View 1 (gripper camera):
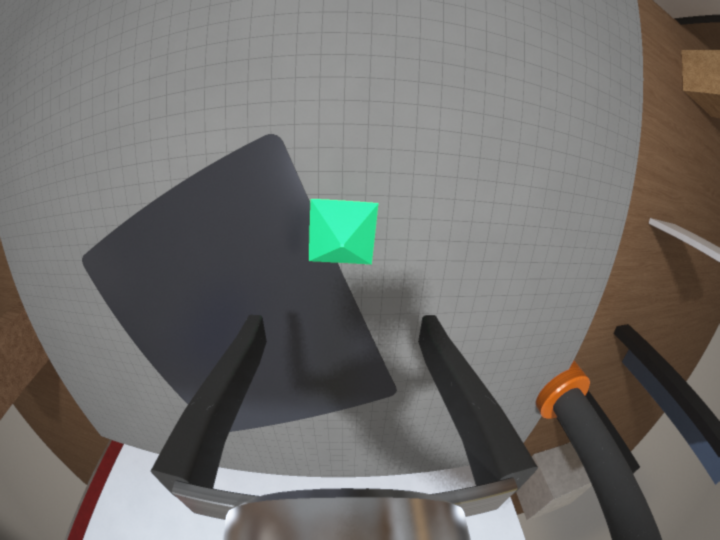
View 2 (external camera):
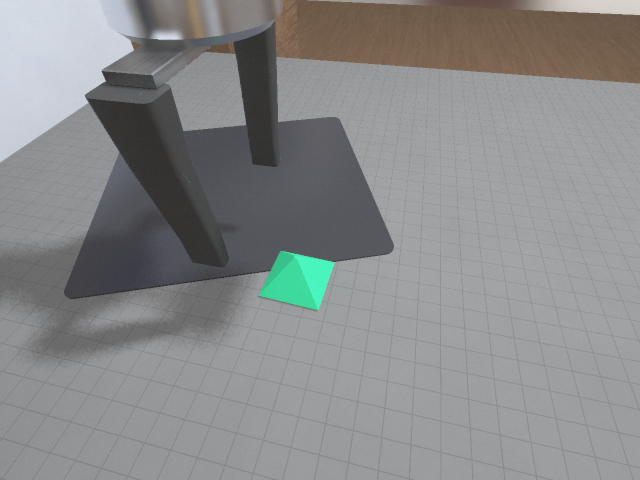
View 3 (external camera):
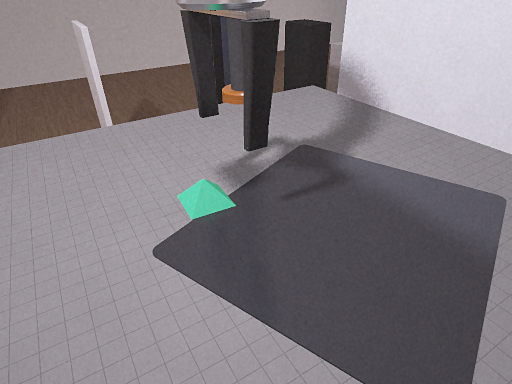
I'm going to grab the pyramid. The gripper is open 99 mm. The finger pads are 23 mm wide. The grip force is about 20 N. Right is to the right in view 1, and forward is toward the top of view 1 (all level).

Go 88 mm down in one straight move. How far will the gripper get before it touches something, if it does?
About 81 mm
